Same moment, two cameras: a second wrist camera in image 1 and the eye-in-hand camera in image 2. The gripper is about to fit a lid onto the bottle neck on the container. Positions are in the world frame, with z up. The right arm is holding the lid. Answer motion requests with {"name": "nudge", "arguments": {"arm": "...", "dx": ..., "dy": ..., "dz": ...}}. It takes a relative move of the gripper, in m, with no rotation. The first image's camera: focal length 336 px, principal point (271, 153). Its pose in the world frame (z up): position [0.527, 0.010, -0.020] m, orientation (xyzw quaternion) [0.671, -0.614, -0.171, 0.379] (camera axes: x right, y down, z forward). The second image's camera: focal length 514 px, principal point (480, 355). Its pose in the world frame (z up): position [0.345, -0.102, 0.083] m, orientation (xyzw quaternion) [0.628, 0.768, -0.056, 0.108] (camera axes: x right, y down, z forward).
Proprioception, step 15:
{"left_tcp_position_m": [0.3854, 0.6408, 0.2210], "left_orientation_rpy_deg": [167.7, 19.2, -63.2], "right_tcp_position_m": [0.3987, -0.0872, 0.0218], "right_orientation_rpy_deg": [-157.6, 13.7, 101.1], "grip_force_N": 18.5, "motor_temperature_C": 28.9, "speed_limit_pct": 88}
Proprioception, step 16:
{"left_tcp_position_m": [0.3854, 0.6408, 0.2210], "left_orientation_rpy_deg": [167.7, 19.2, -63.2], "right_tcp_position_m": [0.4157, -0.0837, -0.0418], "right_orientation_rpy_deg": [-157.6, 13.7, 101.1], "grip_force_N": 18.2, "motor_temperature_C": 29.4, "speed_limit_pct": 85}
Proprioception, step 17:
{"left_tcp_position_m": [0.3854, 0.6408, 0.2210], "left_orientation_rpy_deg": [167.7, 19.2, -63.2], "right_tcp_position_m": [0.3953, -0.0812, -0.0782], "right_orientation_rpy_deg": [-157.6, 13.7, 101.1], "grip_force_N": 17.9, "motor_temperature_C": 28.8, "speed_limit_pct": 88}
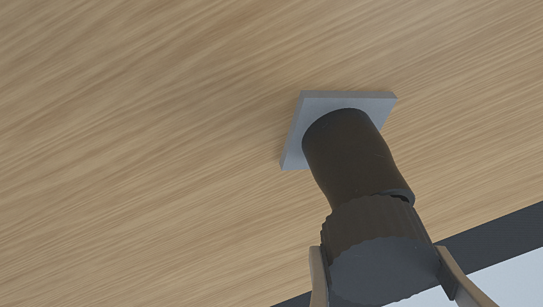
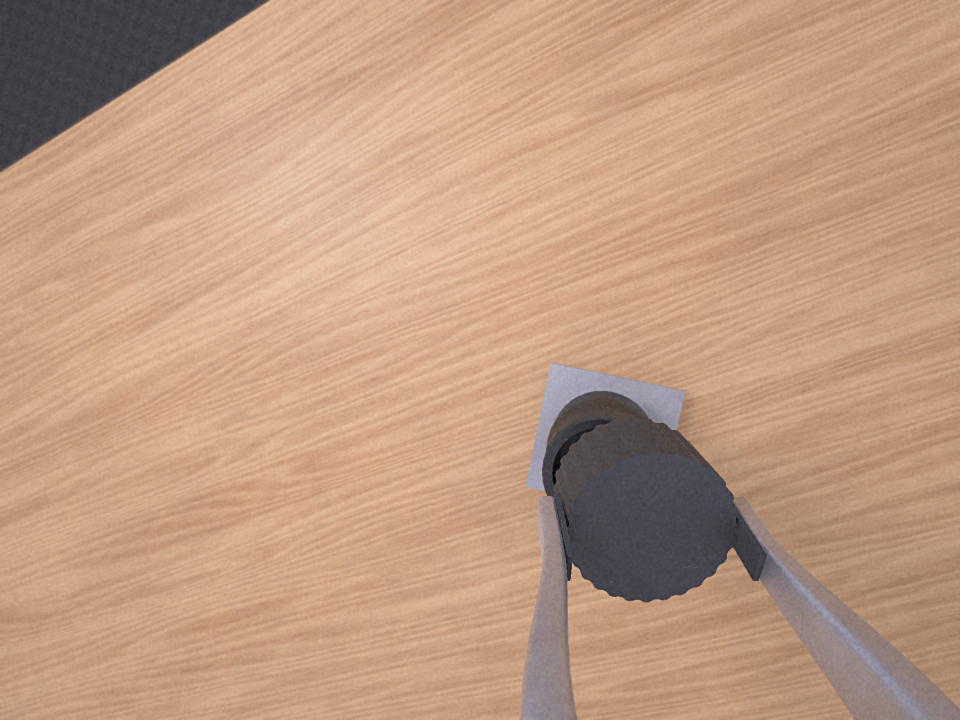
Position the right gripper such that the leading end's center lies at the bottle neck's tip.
{"name": "nudge", "arguments": {"arm": "right", "dx": 0.0012, "dy": -0.0084, "dz": -0.0079}}
